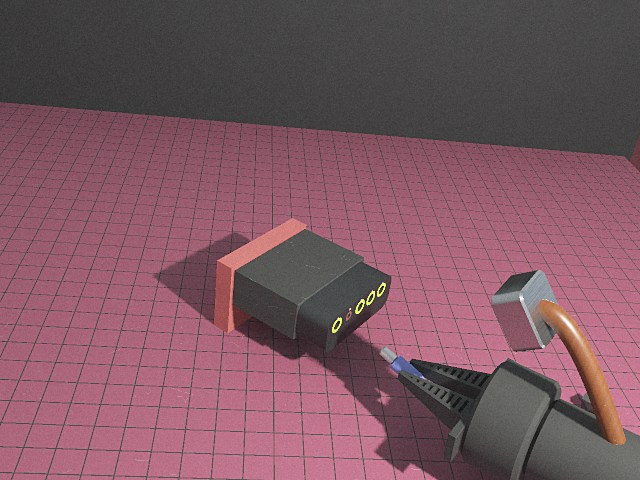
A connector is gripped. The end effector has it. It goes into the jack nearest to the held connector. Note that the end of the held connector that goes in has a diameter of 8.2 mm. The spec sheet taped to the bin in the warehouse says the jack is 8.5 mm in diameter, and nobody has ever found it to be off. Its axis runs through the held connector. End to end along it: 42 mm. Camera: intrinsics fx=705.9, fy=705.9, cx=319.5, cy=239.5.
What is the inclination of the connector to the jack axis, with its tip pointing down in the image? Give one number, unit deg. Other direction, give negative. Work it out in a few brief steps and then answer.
Tip at (381,349)
20 mm back along its center line: (401,366)
If it were straight, that would be at (403,361)
The difference has a component of 5.9 px down in the image
At about 1.29 px/mm, that's 5.9 / 1.29 = 4.6 mm
Its rear end leans asin(4.6 / 20) = 13° that way, so its tip points up in the image
=> -13
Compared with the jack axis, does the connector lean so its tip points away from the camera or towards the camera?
towards
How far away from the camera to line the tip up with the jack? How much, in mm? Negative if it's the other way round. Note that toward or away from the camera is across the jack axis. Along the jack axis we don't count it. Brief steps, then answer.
Tip at (381,349), jack at (336,325)
Gap along the axis ≈ 43.0 mm
Pushed straight in, it lands at (337,324)
Its miss has a component of 0.2 px away from the camera
Scale that way ≈ 0.47 px/mm
Offset = 0.2 / 0.47 = 0.4 mm
=> -0.4
